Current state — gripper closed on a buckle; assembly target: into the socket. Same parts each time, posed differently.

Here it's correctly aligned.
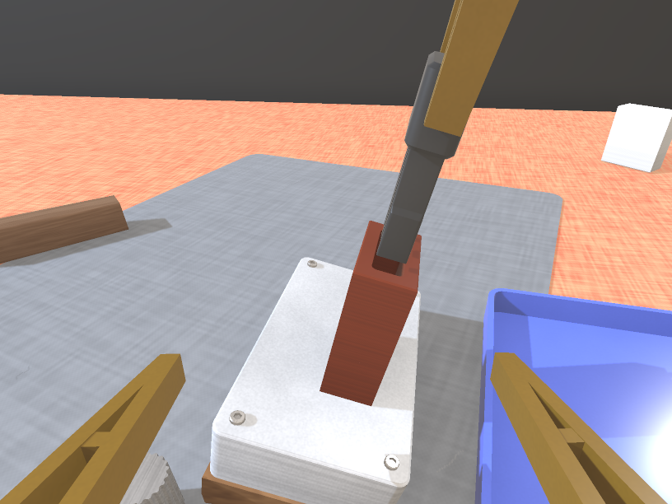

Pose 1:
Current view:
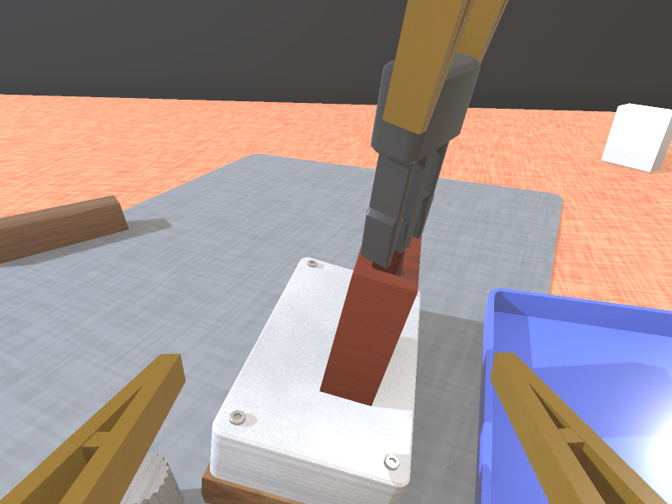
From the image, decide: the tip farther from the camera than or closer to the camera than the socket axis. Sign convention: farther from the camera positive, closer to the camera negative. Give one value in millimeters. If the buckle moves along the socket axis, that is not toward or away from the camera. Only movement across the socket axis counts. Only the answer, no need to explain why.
-2.7
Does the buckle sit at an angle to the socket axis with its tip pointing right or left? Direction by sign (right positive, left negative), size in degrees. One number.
4
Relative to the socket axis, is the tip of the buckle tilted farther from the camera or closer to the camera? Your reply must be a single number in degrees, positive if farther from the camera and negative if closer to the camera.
6

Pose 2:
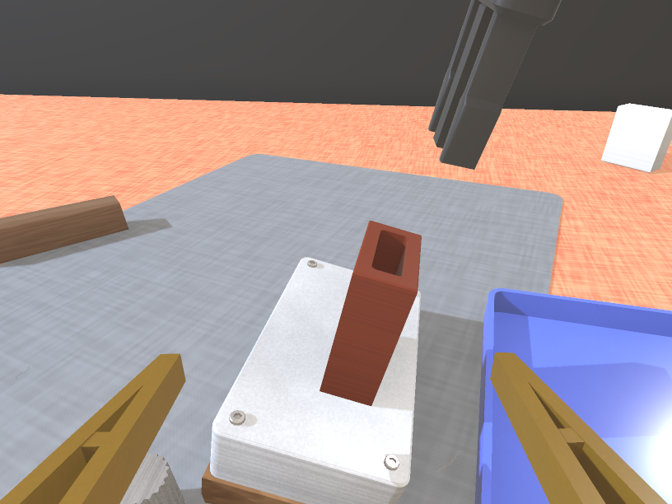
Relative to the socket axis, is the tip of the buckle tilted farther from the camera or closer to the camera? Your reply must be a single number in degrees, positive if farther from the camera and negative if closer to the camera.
5

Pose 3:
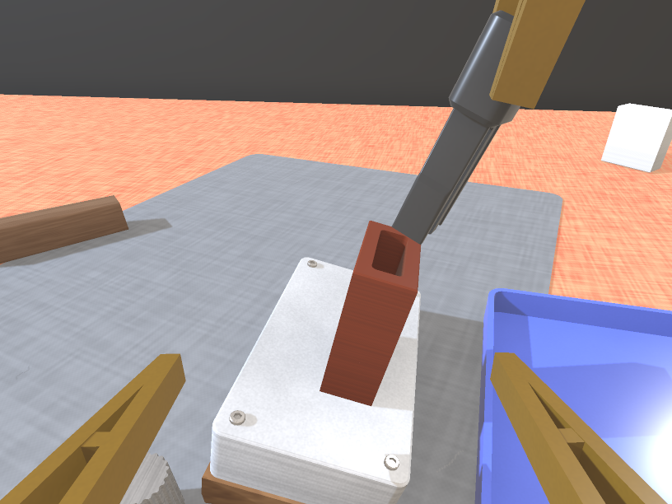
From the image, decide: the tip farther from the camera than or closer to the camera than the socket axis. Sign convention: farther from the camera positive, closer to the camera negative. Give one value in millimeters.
-5.2
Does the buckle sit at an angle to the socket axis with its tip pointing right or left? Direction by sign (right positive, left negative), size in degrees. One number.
-9
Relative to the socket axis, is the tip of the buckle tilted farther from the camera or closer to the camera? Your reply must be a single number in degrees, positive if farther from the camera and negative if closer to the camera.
-3

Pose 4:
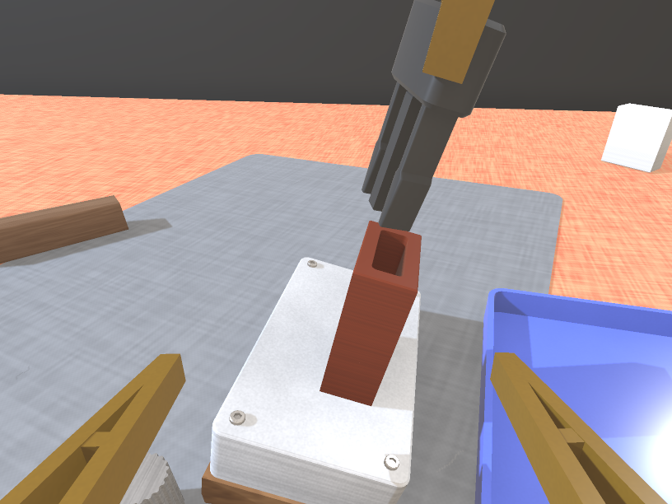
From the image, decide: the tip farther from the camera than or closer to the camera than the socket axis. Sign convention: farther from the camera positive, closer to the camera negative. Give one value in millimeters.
-1.6
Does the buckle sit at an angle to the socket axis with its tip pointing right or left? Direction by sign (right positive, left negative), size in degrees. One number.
-3
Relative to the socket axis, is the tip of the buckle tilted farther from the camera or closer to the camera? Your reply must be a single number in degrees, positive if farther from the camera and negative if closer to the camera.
-1

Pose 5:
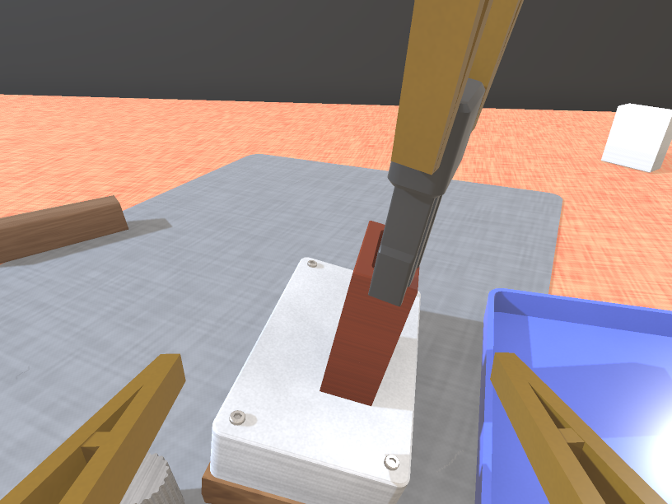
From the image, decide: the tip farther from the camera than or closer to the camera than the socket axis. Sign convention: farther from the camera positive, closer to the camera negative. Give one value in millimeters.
-13.4
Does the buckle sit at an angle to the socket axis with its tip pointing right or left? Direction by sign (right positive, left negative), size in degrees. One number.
3
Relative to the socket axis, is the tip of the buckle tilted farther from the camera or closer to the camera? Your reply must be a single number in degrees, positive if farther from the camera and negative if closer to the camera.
3

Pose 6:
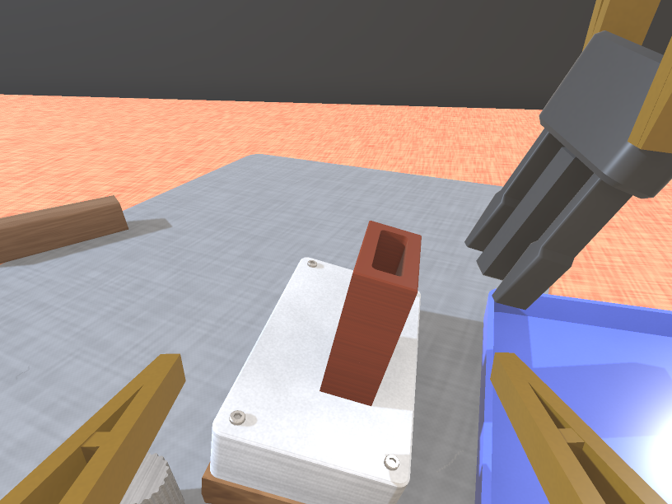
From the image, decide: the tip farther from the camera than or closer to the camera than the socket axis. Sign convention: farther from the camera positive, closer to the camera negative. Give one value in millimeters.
-16.9
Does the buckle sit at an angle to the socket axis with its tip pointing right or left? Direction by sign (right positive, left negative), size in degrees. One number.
-10
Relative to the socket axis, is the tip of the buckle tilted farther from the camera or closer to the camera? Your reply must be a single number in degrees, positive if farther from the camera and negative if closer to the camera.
0

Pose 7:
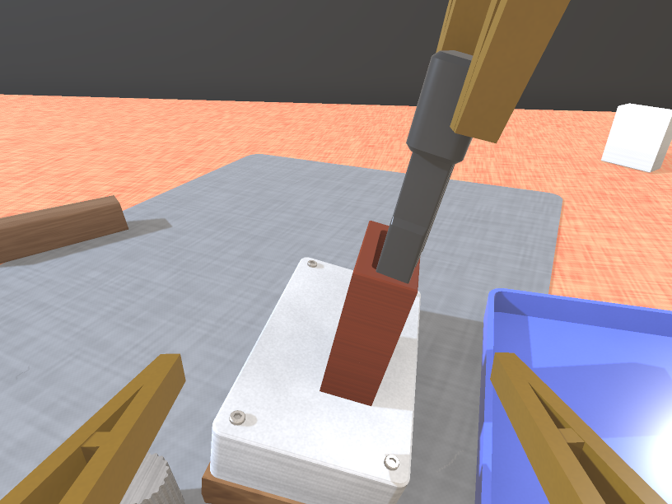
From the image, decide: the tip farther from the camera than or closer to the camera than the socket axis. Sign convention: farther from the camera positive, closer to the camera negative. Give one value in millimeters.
-11.7
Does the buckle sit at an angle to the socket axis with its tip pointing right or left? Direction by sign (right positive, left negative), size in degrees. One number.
1
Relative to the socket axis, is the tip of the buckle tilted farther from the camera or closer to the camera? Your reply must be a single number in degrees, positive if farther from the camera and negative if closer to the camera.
-2
